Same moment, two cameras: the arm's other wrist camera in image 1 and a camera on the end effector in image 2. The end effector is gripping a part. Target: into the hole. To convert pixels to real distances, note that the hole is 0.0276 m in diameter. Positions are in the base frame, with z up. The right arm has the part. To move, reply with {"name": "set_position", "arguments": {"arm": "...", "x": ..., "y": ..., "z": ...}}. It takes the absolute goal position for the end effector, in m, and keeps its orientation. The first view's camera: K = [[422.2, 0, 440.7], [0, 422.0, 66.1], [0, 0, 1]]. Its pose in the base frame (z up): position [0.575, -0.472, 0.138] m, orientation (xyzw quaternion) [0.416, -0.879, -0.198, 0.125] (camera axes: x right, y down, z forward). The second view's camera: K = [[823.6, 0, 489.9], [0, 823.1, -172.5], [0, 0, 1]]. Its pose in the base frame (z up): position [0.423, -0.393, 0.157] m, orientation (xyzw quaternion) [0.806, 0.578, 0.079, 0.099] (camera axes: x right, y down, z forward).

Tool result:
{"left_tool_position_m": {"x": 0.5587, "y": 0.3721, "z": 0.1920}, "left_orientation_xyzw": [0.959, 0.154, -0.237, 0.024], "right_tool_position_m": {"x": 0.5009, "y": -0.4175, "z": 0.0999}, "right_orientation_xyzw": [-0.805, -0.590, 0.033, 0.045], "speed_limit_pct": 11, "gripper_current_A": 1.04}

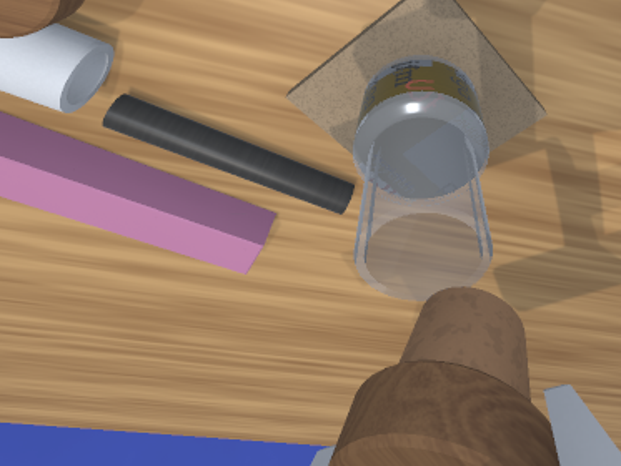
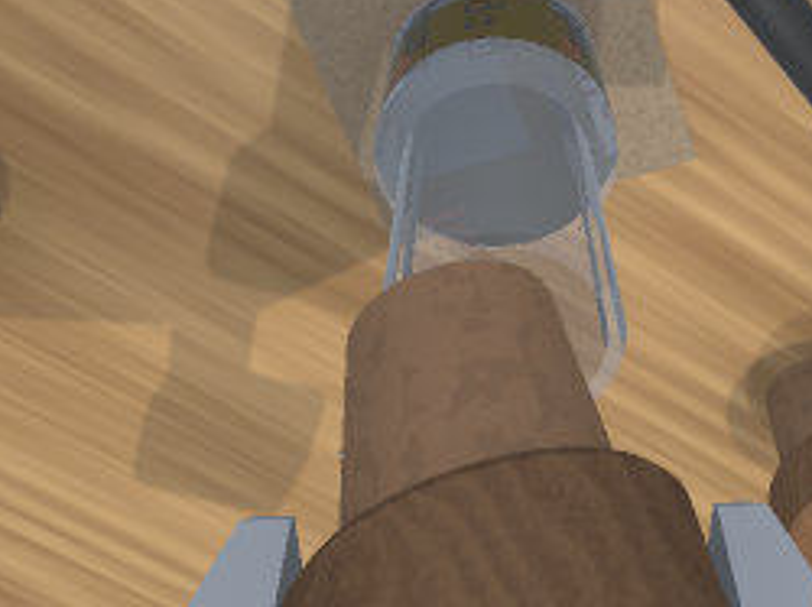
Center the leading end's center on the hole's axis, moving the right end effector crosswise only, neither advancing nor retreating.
{"name": "set_position", "arguments": {"arm": "right", "x": 0.5152, "y": -0.4160, "z": 0.0999}}
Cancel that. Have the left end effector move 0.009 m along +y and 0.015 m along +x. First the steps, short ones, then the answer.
Now at {"x": 0.5587, "y": 0.3721, "z": 0.1920}
Move by {"x": 0.0150, "y": 0.0090, "z": 0.0000}
x: 0.5587 + 0.0150 = 0.5737
y: 0.3721 + 0.0090 = 0.3811
z: 0.1920 + 0.0000 = 0.1920
Answer: {"name": "set_position", "arguments": {"arm": "left", "x": 0.5737, "y": 0.3811, "z": 0.1920}}
